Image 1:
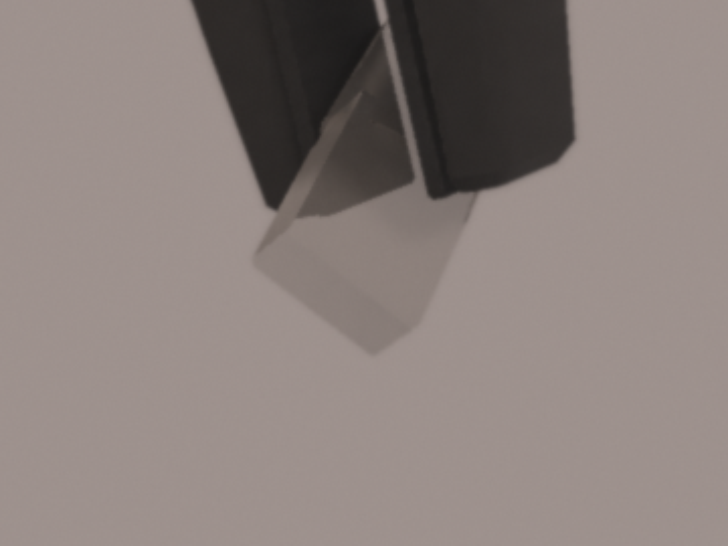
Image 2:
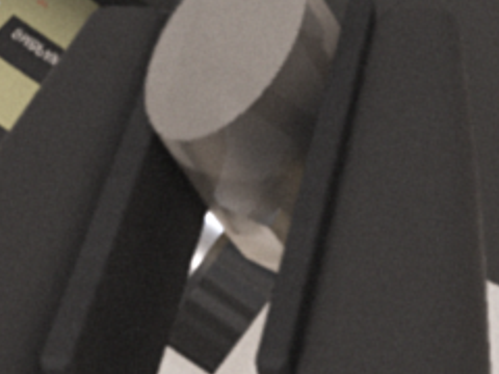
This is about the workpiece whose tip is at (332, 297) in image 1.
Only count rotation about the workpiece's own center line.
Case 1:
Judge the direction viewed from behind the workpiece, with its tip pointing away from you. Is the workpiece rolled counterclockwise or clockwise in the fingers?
Clockwise
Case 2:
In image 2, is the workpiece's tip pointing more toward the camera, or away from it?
Away
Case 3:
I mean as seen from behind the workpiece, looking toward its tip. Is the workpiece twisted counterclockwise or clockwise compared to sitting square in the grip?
Clockwise
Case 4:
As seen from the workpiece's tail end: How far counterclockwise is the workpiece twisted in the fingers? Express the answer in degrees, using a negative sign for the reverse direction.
-25
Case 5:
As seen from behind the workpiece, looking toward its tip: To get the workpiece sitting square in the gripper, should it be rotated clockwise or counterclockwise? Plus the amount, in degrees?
25 degrees counterclockwise
